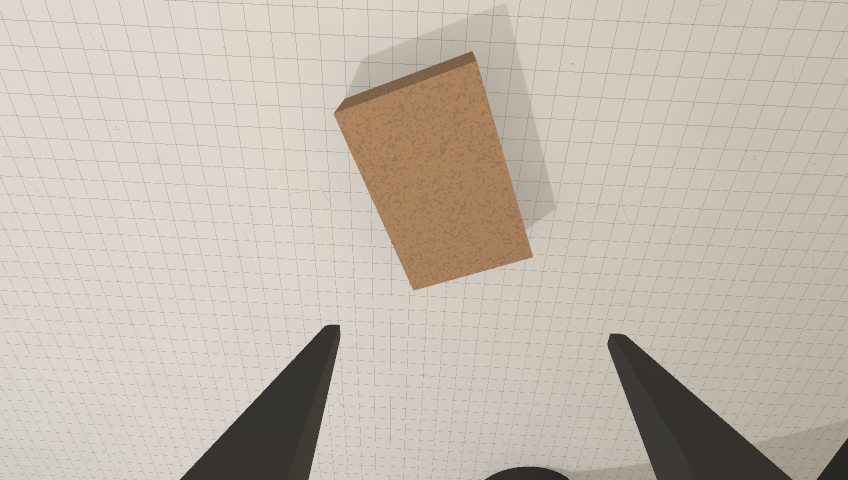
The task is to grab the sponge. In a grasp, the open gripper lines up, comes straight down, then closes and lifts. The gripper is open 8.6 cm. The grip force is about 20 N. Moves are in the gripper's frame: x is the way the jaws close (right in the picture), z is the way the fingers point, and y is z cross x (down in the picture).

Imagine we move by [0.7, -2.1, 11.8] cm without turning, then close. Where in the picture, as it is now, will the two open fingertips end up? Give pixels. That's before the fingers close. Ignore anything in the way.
[393, 148] and [559, 152]

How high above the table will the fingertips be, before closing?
1.3 cm

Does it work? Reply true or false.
false

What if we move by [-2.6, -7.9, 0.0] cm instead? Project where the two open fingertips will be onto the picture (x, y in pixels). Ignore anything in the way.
[208, 71] and [569, 80]

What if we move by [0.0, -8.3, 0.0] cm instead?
[315, 55] and [685, 64]

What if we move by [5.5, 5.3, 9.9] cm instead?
[476, 289] and [630, 293]

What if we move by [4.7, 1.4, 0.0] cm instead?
[482, 366] and [741, 375]

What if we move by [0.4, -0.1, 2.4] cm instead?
[361, 284] and [597, 292]

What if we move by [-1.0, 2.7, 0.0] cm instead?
[317, 388] and [563, 396]

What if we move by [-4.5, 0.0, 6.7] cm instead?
[267, 227] and [460, 233]

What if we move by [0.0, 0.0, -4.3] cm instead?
[308, 447] and [665, 459]
